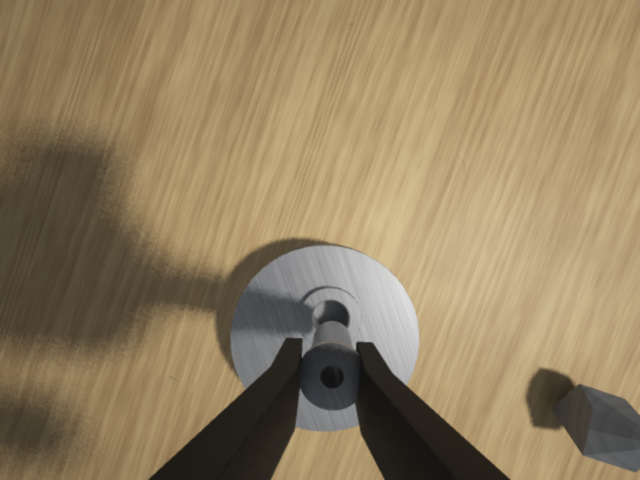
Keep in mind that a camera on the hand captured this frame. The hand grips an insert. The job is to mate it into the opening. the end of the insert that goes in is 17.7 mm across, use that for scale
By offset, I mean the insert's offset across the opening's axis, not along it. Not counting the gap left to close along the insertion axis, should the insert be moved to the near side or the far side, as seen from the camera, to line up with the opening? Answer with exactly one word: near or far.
near

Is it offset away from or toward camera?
Away

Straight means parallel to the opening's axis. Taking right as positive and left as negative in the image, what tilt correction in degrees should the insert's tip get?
-2.8°

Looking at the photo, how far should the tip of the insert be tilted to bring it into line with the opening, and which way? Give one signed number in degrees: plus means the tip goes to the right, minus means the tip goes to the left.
-2.8°
